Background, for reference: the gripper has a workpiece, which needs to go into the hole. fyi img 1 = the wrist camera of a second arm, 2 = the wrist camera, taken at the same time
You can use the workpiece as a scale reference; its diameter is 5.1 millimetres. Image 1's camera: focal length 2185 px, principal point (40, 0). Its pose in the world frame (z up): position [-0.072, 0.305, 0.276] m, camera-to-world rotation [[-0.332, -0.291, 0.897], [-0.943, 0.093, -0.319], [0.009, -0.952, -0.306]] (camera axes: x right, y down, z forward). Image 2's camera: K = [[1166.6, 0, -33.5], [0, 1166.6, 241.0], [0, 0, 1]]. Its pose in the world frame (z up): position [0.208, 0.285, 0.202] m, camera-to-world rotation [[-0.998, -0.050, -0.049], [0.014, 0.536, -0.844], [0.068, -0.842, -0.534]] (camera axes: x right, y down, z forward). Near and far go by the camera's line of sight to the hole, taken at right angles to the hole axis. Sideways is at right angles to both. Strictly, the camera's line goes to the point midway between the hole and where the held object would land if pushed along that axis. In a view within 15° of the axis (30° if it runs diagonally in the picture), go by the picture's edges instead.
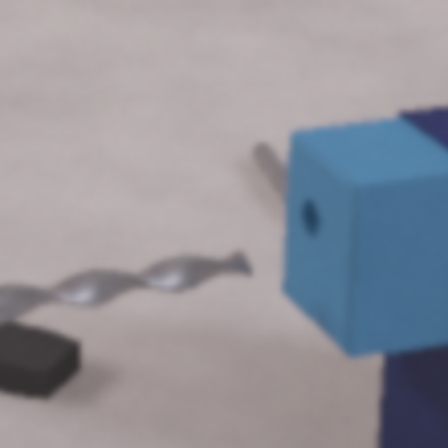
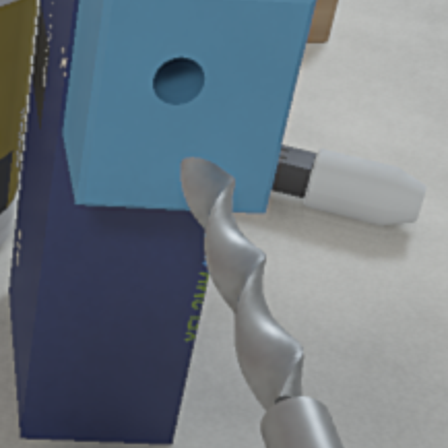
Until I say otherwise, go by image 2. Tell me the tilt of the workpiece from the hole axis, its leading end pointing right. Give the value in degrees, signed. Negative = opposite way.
1
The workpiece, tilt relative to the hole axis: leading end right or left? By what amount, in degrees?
Right, 1°
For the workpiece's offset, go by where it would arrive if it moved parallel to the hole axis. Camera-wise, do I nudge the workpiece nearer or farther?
nearer
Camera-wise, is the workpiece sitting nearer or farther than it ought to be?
farther
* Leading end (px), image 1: (245, 263)
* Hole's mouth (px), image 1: (310, 218)
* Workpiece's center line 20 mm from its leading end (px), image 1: (111, 285)
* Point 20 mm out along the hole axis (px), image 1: (179, 236)
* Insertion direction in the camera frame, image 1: [0.94, -0.09, 0.32]
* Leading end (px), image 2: (203, 170)
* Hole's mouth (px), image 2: (178, 81)
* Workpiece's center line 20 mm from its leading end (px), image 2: (247, 290)
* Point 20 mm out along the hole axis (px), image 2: (216, 175)
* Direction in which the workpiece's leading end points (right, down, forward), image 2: [-0.01, -0.56, 0.83]
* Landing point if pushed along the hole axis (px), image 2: (185, 122)
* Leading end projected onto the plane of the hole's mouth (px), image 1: (313, 253)
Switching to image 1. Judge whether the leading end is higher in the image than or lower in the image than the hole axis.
Lower
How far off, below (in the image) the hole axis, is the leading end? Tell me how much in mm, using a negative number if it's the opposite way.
4.8
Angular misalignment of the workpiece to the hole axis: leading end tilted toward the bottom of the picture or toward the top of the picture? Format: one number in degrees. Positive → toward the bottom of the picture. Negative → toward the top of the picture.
-1
